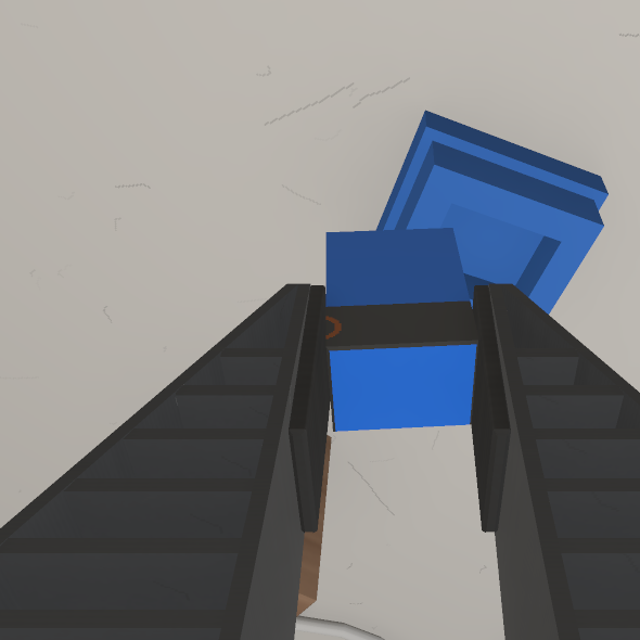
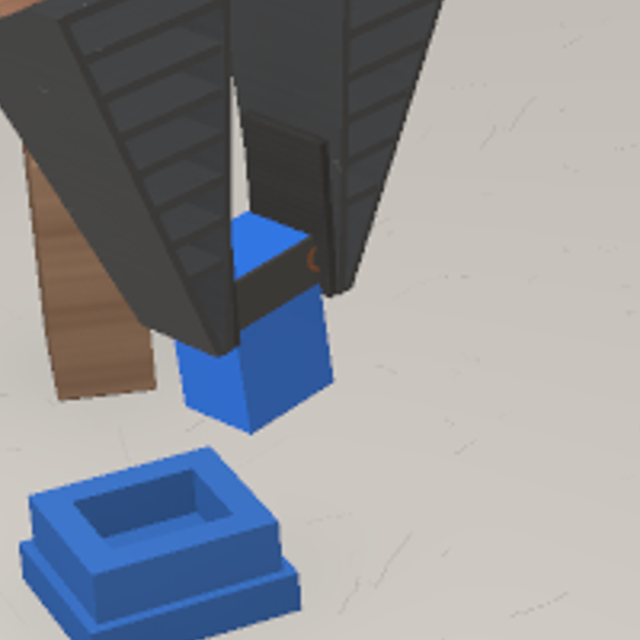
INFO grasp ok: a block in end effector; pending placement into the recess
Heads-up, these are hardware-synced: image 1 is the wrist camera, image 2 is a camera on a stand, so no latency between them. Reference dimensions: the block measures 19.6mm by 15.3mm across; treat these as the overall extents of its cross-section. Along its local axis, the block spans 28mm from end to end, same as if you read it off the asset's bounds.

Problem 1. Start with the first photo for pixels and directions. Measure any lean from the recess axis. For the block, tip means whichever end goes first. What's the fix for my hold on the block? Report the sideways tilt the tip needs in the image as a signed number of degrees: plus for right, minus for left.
4°
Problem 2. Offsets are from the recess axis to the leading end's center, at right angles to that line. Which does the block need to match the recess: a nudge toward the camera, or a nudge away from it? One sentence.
It needs a nudge away from the camera.
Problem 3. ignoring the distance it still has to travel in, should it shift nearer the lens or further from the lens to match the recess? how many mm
further from the lens, 10.9 mm
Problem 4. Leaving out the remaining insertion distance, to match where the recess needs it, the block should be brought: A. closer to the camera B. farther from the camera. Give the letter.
B
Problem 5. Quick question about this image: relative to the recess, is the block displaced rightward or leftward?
It's displaced leftward.
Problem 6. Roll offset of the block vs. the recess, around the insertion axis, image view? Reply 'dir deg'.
ccw 21
